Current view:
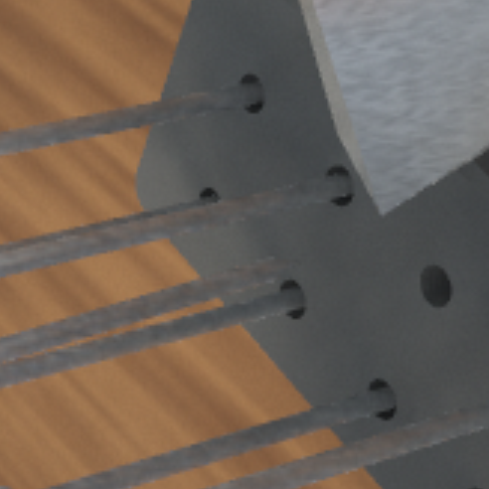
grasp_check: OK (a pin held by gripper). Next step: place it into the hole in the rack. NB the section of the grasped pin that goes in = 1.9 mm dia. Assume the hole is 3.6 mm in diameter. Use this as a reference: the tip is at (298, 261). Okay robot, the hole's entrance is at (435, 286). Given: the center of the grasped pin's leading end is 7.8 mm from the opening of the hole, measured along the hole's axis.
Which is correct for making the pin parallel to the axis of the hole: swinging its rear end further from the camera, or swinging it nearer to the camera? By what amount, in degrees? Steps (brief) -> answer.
Tip at (298, 261)
20 mm back along its center line: (89, 324)
If it were straight, that would be at (97, 312)
The difference has a component of 11.4 px further from the camera
At about 6.87 px/mm, that's 11.4 / 6.87 = 1.7 mm
Its rear end leans asin(1.7 / 20) = 5° that way, so its tip points nearer to the camera
=> 5° nearer

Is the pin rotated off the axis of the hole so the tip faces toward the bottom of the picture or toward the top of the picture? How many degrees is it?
2° up

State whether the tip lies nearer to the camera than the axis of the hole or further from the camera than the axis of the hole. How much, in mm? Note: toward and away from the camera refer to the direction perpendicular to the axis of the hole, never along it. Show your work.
Tip at (298, 261), hole at (435, 286)
Gap along the axis ≈ 7.8 mm
Pushed straight in, it lands at (371, 242)
Its miss has a component of 51.0 px further from the camera
Scale that way ≈ 8.15 px/mm
Offset = 51.0 / 8.15 = 6.3 mm
=> 6.3 mm further

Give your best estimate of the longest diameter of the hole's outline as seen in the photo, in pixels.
44

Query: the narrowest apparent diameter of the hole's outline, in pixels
30

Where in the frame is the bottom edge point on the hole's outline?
(441, 307)

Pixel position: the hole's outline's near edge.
(450, 282)

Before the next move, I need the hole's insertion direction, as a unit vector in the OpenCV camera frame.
[0.86, -0.22, 0.46]

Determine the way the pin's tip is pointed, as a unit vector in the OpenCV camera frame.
[0.88, -0.26, 0.39]

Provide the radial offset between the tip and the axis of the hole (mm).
7.9
